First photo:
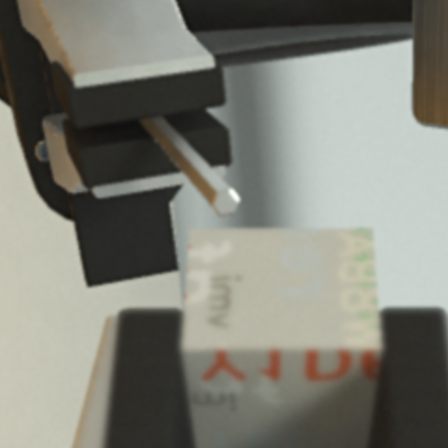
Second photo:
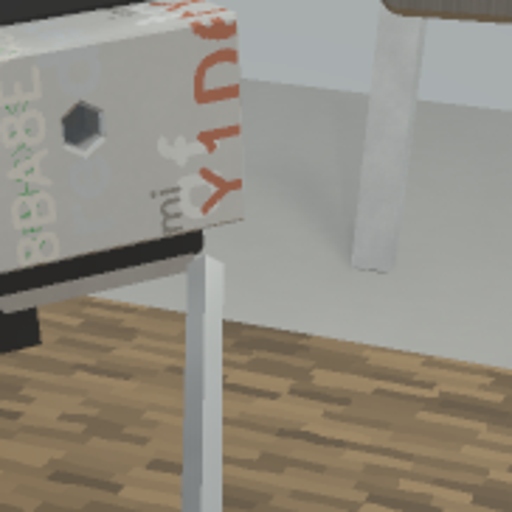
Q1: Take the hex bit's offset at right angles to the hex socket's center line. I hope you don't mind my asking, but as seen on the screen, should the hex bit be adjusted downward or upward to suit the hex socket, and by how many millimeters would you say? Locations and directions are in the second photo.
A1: Upward, 8.6 mm
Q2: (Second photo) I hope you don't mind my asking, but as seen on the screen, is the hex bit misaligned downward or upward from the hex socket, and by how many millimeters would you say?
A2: Downward, 8.6 mm
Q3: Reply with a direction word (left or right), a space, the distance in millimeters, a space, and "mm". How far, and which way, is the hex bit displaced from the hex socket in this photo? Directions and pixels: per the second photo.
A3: right 5.0 mm
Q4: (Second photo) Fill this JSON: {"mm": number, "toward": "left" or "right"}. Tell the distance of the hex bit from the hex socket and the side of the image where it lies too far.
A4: {"mm": 5.0, "toward": "right"}
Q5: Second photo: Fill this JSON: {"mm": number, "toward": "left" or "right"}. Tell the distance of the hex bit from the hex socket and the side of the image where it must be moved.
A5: {"mm": 5.0, "toward": "left"}
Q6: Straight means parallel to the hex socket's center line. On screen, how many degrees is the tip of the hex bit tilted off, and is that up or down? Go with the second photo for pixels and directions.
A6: 19°, up
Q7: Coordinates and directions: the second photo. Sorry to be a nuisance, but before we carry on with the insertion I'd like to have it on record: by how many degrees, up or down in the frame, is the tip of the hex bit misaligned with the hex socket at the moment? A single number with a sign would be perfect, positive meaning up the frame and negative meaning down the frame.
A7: +19°
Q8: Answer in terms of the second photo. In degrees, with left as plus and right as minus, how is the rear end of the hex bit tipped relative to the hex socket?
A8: +24°
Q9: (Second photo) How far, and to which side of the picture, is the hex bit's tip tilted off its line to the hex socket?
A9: 24° to the right
